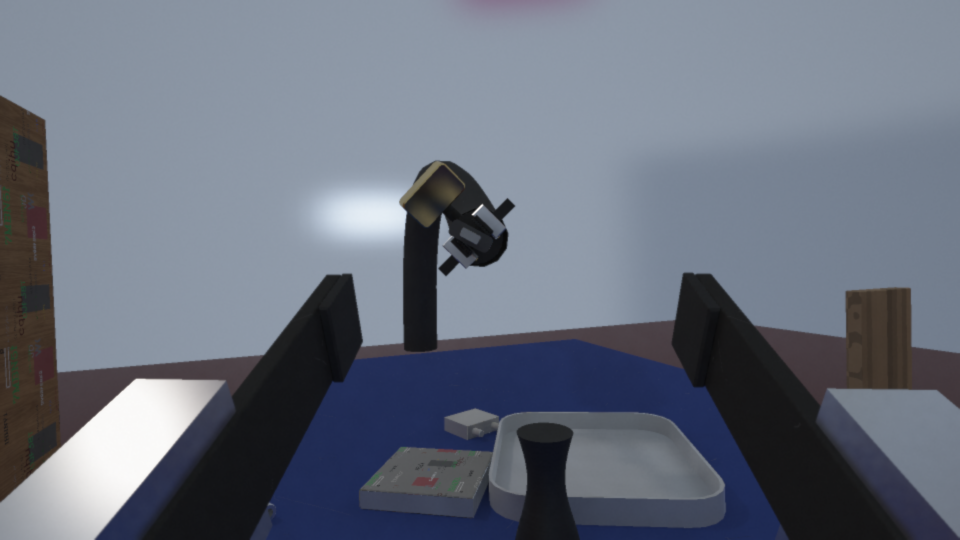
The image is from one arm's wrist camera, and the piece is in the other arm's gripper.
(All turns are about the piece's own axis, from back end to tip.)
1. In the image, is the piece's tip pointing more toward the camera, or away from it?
toward
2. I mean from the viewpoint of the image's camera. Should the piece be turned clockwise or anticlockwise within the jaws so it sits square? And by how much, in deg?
clockwise, 16.5 deg
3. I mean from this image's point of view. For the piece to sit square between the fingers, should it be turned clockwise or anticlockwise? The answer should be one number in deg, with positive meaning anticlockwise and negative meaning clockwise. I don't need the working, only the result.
-16.5
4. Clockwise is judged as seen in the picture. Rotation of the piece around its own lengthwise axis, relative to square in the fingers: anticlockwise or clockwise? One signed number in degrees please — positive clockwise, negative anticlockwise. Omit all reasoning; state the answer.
-16.5
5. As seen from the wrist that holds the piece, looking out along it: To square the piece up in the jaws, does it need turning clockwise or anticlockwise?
anticlockwise
